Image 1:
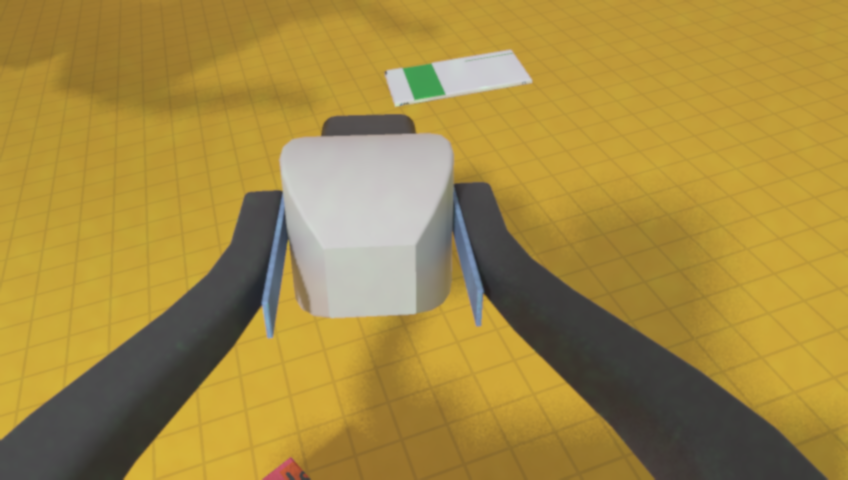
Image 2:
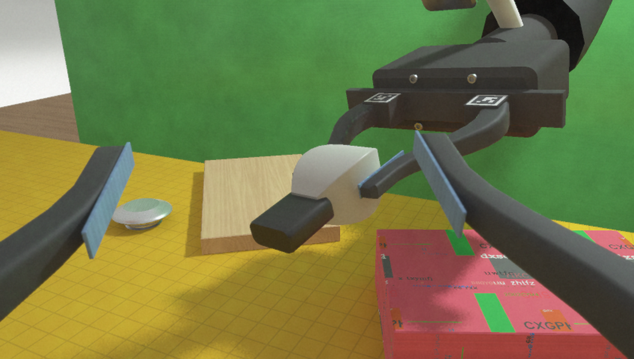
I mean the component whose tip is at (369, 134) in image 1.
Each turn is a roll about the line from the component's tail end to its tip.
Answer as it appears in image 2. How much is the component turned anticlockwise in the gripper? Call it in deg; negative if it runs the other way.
0
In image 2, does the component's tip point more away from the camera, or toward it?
toward
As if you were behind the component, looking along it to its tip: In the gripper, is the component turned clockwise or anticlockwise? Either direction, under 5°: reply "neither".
neither
